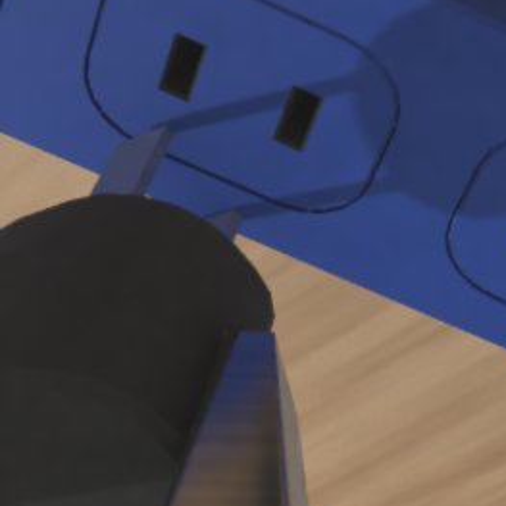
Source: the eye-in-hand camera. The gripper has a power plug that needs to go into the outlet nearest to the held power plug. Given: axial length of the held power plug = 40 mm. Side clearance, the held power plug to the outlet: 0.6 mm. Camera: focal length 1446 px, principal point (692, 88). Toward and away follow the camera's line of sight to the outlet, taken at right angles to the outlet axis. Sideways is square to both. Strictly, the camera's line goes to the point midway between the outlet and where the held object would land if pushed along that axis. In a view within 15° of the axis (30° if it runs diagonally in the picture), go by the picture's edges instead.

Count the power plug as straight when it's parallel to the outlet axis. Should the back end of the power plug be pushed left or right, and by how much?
Left, 5.9°
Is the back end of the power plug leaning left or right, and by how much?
Right, 5.9°
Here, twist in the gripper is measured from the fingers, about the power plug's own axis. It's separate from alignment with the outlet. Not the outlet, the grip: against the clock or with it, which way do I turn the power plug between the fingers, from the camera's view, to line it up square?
with
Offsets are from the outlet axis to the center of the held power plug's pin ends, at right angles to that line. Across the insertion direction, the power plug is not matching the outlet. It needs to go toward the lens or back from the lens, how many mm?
Toward the lens, 14 mm.
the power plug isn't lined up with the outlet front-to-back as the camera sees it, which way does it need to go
forward, toward the camera
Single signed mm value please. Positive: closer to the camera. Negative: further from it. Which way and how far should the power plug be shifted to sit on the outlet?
14
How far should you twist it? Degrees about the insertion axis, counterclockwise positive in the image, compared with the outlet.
+40.5
